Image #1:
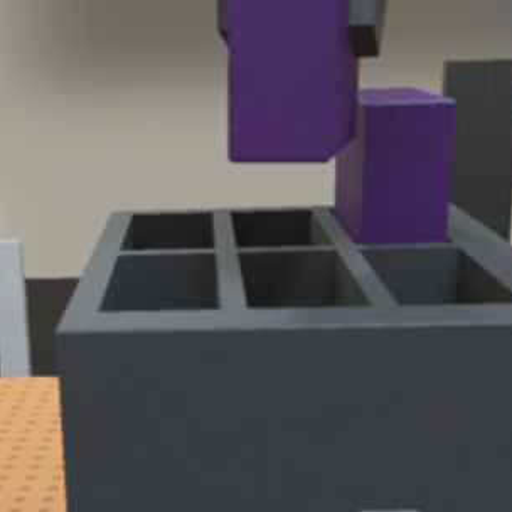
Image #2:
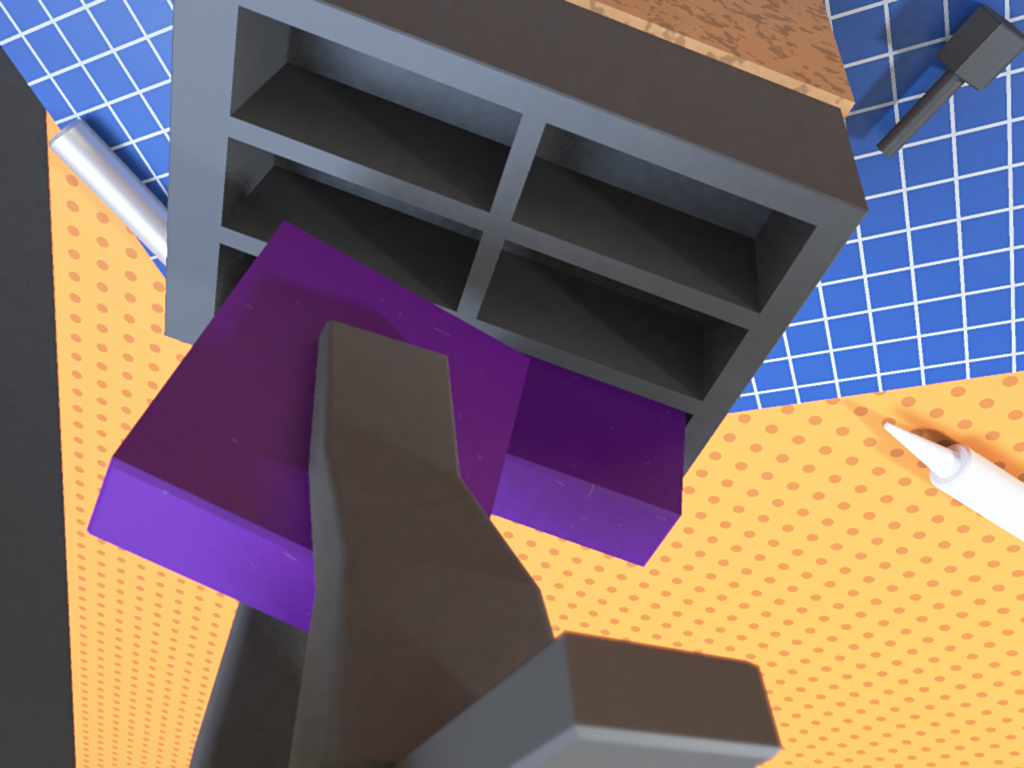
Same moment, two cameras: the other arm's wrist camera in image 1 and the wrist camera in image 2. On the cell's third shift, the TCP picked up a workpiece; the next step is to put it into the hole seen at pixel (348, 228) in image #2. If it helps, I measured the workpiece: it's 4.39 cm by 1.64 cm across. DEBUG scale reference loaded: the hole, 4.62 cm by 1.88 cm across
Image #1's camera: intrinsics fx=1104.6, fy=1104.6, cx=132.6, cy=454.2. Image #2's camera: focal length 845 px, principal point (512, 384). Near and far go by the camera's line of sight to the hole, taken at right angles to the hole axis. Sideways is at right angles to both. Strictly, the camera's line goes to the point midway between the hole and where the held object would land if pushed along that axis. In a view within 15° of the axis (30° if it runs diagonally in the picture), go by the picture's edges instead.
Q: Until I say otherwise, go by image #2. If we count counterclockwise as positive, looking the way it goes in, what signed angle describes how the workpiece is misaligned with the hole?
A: -13°

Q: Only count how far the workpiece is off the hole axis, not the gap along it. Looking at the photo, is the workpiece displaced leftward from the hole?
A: No

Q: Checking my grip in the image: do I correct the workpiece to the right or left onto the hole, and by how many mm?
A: Left, 14.2 mm
